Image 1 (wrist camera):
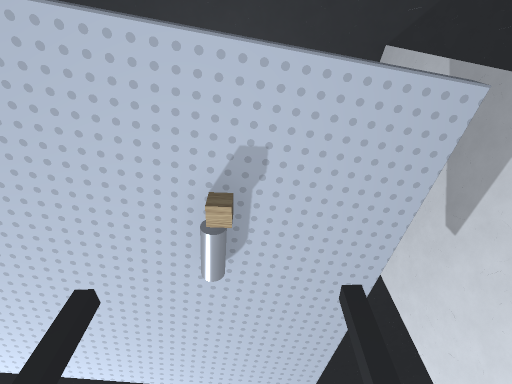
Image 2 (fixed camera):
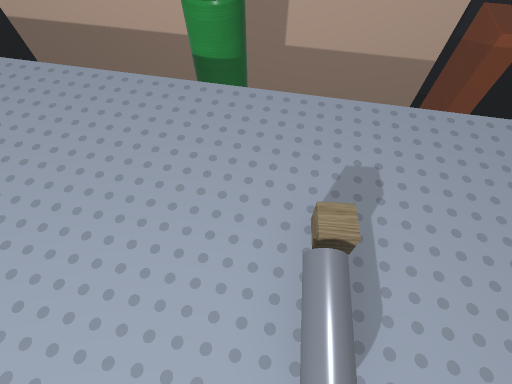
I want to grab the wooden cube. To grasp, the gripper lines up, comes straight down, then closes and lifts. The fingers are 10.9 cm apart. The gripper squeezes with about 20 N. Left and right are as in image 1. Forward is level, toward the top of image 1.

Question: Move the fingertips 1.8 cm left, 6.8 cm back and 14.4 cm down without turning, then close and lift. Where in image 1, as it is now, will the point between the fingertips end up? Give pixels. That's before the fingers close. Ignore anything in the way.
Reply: (221, 218)

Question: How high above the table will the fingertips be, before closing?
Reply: 2.2 cm

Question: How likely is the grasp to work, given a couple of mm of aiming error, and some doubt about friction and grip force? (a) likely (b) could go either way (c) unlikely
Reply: a

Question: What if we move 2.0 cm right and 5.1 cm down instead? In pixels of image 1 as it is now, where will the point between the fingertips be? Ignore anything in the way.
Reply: (260, 221)

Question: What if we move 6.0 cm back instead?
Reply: (226, 362)
